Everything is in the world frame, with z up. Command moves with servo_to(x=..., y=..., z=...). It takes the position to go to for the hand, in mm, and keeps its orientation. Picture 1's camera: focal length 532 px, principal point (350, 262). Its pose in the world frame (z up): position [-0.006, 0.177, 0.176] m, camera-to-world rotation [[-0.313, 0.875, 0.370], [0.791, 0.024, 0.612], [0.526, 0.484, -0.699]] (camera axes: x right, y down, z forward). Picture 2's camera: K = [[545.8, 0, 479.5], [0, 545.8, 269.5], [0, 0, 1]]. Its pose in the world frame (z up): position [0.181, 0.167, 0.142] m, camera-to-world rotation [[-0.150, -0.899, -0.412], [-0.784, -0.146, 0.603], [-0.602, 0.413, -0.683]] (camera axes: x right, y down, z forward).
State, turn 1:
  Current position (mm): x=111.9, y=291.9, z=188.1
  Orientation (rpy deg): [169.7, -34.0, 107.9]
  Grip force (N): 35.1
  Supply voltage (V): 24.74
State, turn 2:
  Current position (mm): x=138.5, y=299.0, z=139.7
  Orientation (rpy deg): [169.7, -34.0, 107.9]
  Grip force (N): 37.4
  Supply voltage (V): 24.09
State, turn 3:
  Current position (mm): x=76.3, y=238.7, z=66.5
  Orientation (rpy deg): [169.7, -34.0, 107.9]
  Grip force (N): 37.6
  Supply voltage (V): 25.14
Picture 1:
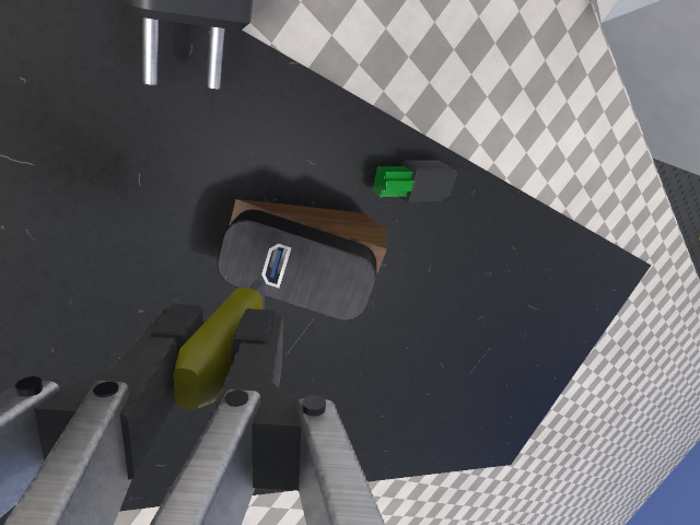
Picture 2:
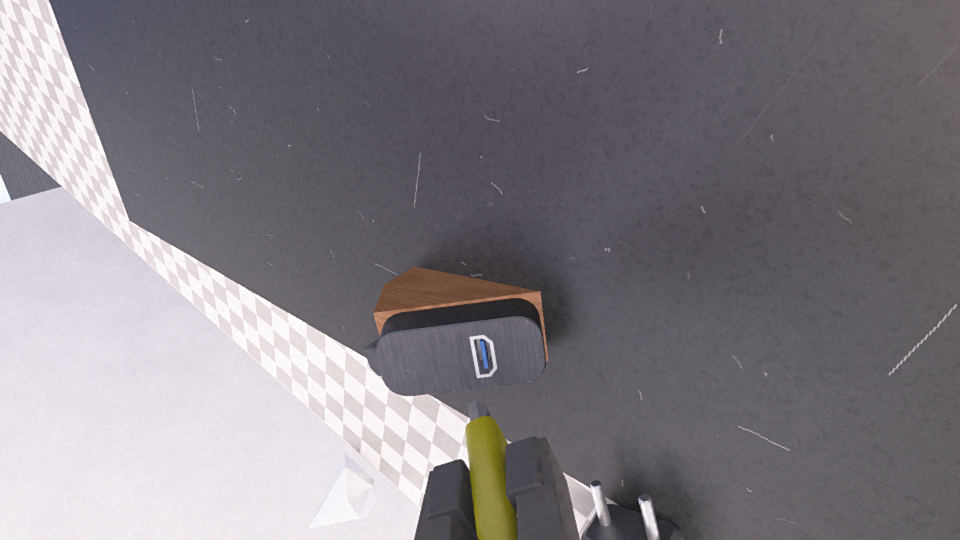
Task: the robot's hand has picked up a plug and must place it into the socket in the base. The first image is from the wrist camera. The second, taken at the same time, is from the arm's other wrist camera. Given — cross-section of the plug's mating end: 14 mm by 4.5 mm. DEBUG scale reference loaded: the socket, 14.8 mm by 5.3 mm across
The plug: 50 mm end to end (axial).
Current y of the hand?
238.7

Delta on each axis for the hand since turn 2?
x=-62.2, y=-60.3, z=-73.2

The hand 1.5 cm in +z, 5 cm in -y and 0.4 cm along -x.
servo_to(x=72.3, y=188.7, z=81.5)

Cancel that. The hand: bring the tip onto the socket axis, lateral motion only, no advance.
servo_to(x=77.1, y=238.7, z=66.5)

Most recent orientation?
[169.7, -34.0, 107.9]
